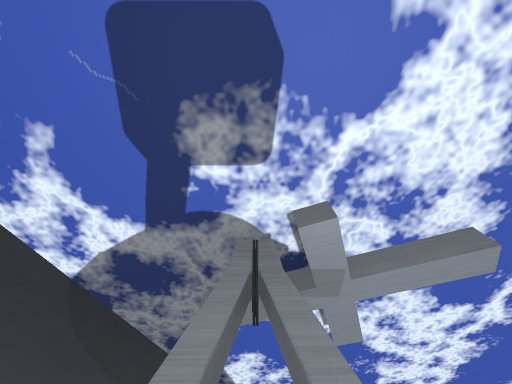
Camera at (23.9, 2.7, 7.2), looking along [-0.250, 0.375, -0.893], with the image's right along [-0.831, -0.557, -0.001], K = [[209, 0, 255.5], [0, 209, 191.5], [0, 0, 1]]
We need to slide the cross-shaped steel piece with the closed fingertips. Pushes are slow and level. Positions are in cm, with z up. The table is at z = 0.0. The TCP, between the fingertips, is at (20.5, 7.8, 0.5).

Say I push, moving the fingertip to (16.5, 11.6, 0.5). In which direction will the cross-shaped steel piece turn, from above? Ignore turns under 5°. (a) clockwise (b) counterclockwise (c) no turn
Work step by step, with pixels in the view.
The push goes from (255, 251) to (279, 328).
In the view, it goes mostly down.
The center of mass is at (331, 283).
The push's line passes left of the center of mass.
Pushing down, left of the center of mass, turns it counterclockwise.
Answer: b

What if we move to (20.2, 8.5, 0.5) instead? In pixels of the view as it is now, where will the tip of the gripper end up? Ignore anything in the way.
(252, 264)
